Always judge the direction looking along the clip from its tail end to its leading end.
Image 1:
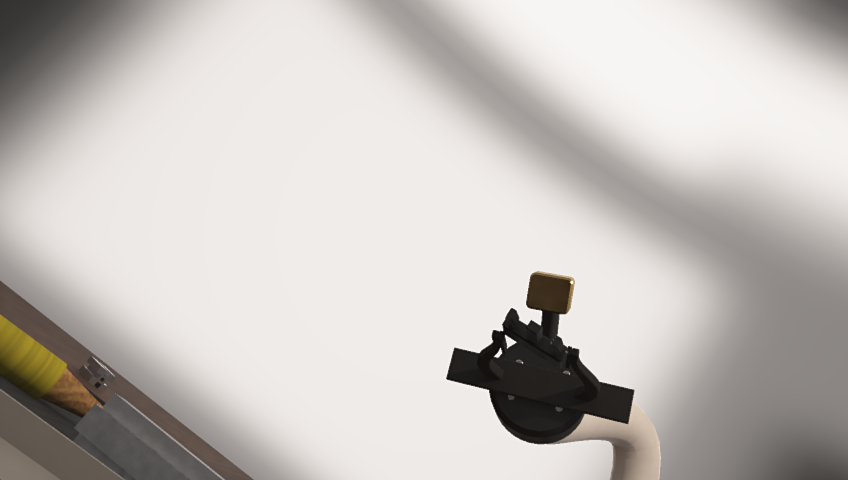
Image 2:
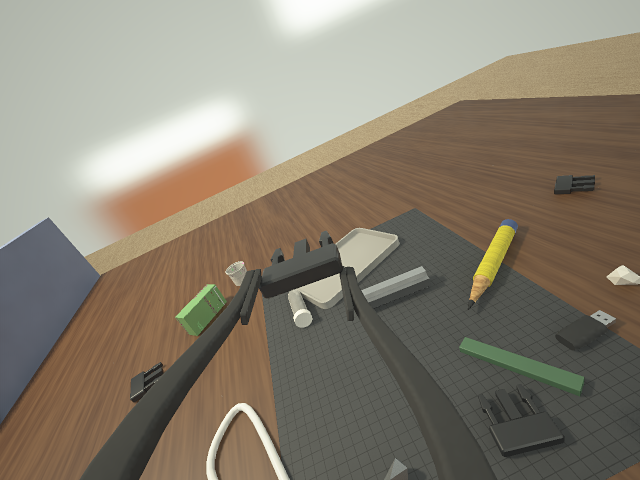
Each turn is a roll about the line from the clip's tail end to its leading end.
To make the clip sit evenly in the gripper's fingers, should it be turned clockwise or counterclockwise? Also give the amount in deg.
19.8° clockwise
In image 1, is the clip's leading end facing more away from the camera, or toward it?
toward
